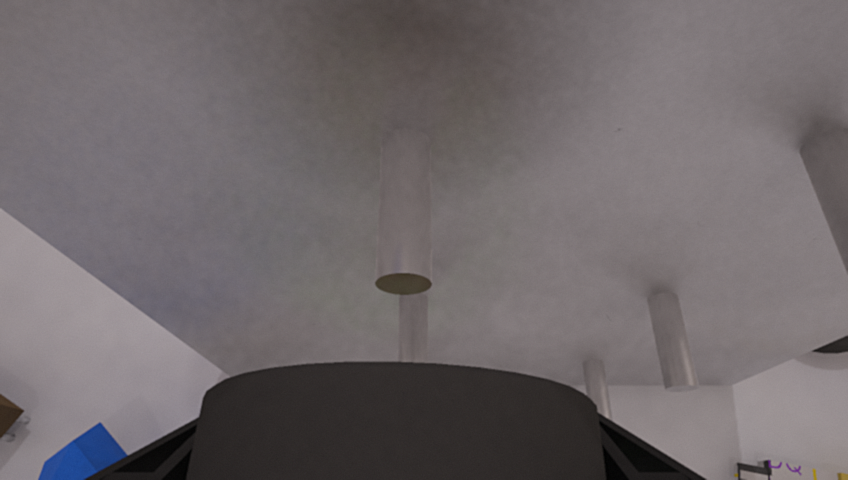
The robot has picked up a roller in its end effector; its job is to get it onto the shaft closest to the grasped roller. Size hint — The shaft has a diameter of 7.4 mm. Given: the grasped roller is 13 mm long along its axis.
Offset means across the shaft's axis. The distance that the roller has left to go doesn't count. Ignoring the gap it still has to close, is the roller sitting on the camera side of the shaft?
No
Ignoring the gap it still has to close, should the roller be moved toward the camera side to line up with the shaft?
Yes
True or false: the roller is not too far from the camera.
False
